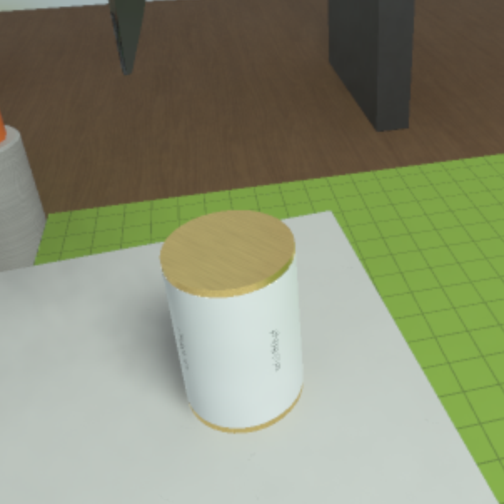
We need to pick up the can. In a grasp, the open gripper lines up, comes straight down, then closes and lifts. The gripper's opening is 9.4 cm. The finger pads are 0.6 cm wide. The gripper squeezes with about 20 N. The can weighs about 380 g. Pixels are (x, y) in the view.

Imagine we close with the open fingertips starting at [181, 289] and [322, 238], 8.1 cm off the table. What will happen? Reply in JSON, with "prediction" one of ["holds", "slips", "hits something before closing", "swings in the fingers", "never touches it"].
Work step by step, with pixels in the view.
Way in: a finger hits the can at [170, 247].
Answer: {"prediction": "hits something before closing"}
